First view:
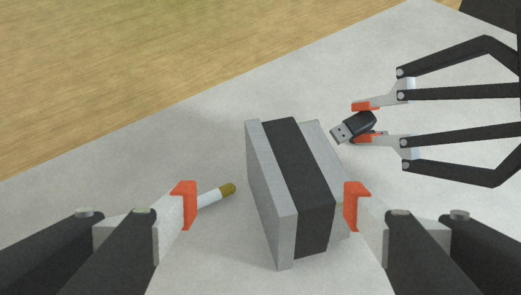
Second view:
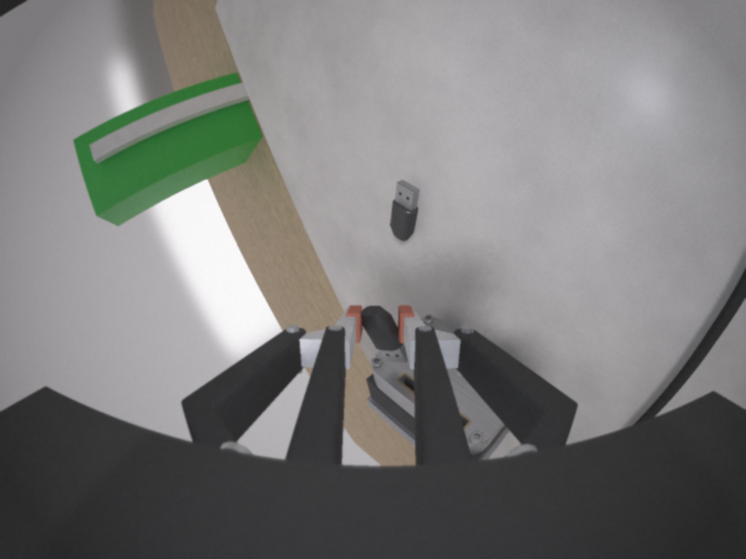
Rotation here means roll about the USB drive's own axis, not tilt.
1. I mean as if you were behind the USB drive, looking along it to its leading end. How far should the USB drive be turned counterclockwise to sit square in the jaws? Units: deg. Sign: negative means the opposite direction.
+24
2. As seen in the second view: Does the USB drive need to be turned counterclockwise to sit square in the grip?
yes
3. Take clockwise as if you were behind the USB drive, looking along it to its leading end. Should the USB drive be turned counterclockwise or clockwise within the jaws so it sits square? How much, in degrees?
counterclockwise, 24°
